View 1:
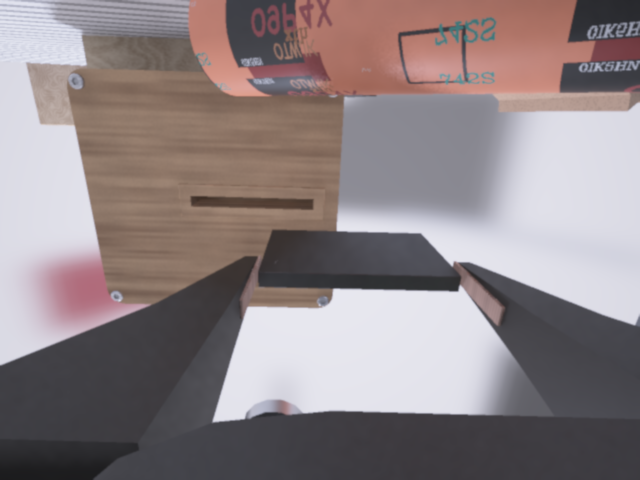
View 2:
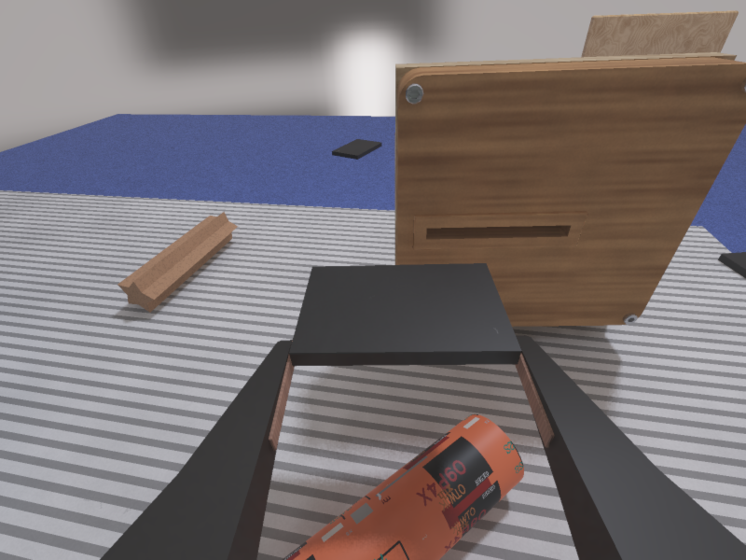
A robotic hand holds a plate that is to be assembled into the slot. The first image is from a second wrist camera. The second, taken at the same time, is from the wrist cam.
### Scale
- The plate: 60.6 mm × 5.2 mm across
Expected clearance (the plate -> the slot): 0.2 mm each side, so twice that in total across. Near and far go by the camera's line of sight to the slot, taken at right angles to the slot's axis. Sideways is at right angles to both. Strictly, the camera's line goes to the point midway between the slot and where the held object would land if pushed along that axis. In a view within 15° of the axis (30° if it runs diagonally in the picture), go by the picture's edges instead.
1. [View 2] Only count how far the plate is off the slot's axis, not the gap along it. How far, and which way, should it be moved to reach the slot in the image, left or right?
40 mm right
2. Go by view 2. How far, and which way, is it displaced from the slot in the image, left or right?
40 mm left
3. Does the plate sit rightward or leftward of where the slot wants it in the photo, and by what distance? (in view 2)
Leftward, 40 mm
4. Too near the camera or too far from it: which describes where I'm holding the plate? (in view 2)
Too near the camera.
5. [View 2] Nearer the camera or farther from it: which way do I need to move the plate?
Farther from it.
